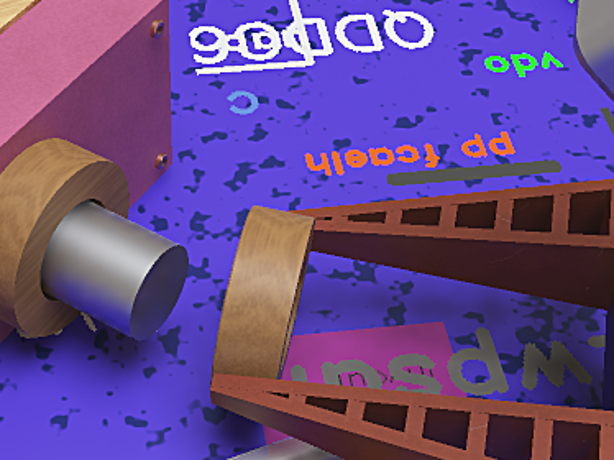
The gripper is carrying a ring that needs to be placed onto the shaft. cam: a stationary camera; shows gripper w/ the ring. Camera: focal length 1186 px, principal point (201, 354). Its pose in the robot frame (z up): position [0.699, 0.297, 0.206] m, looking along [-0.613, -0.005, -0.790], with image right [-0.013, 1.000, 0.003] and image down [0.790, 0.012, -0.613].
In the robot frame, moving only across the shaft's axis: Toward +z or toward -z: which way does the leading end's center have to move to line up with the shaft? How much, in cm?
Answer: +z, 0.2 cm

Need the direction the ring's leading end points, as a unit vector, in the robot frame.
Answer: [-0.22, -0.97, 0.05]

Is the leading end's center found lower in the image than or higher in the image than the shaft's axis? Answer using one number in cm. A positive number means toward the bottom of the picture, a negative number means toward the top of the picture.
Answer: -0.5

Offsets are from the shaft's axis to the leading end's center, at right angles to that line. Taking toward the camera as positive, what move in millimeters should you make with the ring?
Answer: 6 mm

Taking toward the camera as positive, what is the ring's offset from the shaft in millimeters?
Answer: -6 mm

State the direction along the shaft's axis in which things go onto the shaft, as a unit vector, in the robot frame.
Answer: [-0.53, -0.85, 0.00]

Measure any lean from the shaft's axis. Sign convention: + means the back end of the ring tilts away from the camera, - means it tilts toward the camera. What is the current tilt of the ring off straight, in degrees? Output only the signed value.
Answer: +14

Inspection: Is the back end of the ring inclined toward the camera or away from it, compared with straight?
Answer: The back end is inclined 14° away from the camera.

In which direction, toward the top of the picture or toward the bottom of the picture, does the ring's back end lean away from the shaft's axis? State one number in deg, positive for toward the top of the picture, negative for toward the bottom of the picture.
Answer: 14
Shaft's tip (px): (159, 293)
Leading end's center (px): (233, 301)
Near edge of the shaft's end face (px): (140, 284)
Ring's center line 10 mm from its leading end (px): (281, 311)
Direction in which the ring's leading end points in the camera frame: [-0.97, -0.22, 0.10]
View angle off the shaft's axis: 68°
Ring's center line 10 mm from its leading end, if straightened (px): (275, 322)
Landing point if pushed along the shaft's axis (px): (181, 275)
